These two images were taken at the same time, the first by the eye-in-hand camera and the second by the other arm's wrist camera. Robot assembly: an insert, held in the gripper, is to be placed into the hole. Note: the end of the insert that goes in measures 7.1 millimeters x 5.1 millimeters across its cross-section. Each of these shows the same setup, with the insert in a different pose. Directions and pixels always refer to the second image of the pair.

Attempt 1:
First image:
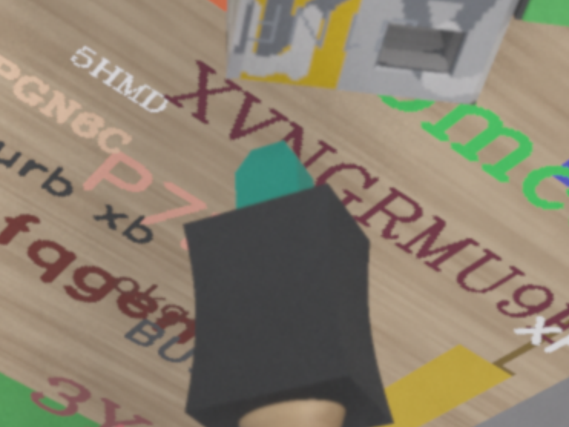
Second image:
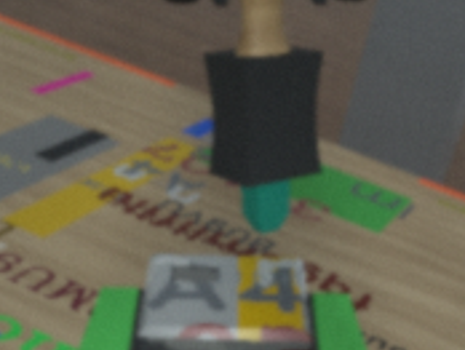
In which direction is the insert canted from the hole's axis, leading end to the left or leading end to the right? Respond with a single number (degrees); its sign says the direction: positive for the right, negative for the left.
3

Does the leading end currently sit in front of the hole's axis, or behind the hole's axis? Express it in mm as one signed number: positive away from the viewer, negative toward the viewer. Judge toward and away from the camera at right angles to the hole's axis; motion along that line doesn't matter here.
16.1

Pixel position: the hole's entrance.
(195,272)

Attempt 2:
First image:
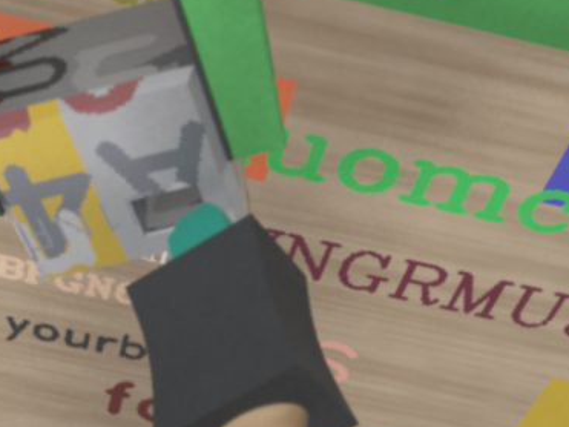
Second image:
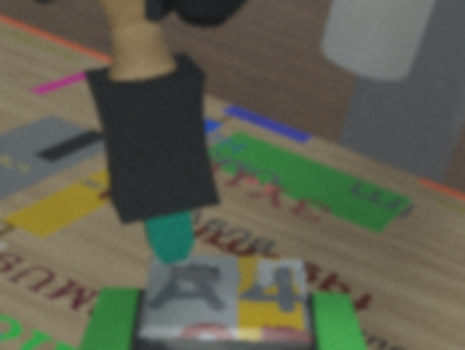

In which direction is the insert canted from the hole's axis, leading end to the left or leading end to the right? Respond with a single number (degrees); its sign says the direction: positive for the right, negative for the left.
8

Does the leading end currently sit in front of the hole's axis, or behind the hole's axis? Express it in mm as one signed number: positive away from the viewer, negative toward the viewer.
-0.2

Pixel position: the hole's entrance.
(195,272)

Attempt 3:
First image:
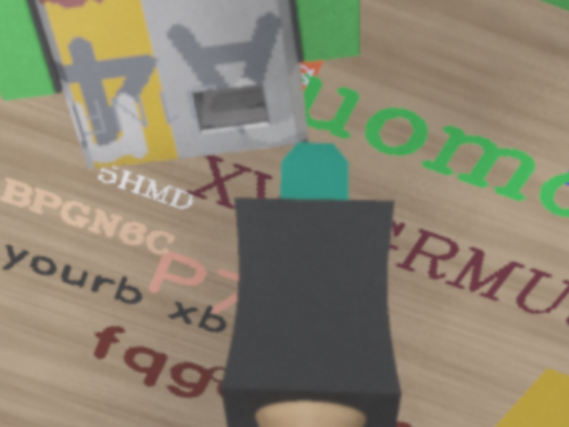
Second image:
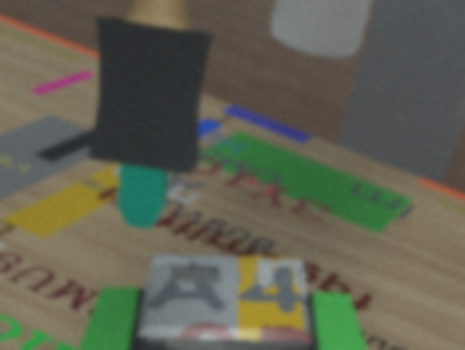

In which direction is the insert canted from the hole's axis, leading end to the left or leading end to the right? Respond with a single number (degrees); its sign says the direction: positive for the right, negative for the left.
-7

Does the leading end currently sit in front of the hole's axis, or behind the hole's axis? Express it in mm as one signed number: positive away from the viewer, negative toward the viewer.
1.6

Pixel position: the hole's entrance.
(195,272)

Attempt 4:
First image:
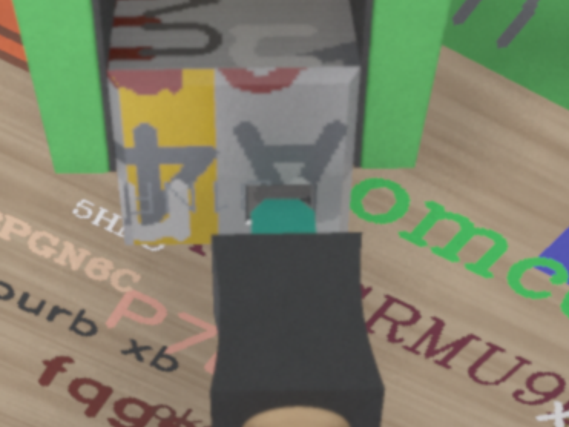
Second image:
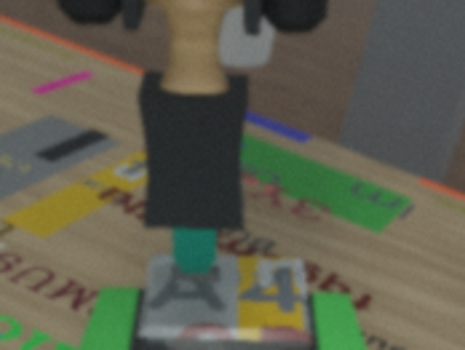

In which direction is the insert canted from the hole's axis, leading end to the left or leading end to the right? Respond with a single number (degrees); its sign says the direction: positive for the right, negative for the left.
0

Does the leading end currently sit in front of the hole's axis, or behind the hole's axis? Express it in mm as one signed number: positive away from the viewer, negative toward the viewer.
0.0

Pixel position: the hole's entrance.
(195,272)
